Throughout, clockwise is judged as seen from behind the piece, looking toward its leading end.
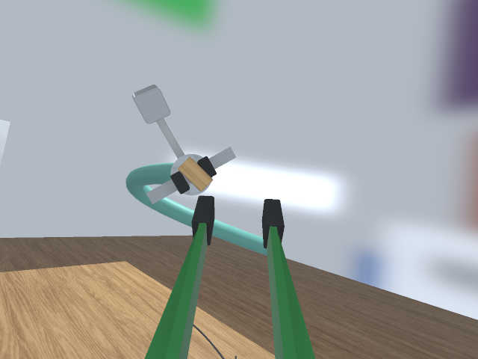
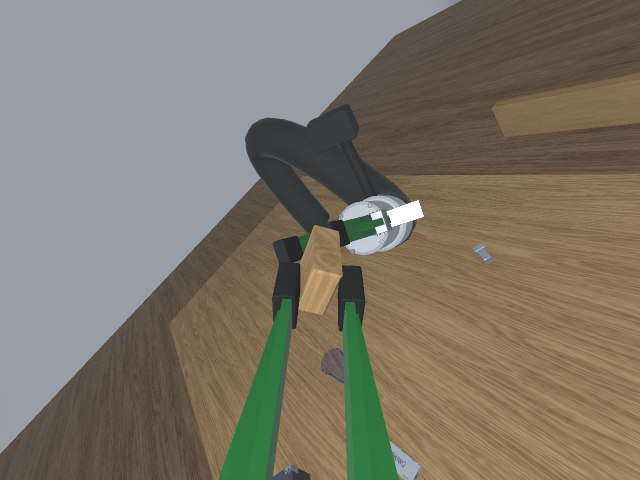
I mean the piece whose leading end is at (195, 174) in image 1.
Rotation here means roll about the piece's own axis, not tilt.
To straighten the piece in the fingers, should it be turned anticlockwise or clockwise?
Anticlockwise
